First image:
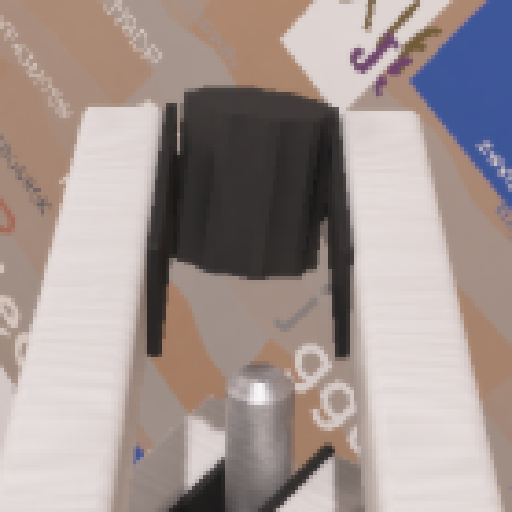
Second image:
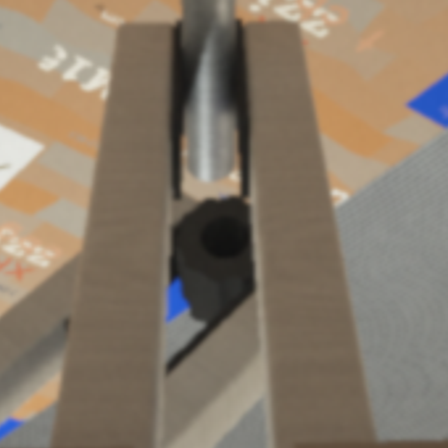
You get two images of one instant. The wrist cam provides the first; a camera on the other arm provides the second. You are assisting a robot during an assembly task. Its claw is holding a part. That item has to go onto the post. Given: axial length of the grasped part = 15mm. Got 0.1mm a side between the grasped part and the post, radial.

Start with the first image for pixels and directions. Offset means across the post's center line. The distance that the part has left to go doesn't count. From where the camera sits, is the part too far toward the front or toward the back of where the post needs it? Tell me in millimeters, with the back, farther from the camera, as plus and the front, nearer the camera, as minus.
+0.8 mm

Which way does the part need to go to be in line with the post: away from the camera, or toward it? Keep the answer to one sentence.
It needs to go toward the camera.

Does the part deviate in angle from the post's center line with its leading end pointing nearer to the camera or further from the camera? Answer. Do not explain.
nearer

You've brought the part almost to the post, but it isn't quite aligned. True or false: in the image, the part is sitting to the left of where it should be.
True

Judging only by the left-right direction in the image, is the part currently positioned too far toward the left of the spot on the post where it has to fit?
Yes
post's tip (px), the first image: [260, 372]
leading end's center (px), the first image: [242, 256]
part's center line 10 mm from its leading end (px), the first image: [254, 154]
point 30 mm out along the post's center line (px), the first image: [265, 85]
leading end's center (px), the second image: [225, 237]
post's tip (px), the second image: [210, 172]
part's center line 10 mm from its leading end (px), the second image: [227, 272]
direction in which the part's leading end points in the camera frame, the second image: [-0.02, -0.65, -0.76]
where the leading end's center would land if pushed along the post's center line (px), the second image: [225, 175]
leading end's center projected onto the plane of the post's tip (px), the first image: [240, 368]
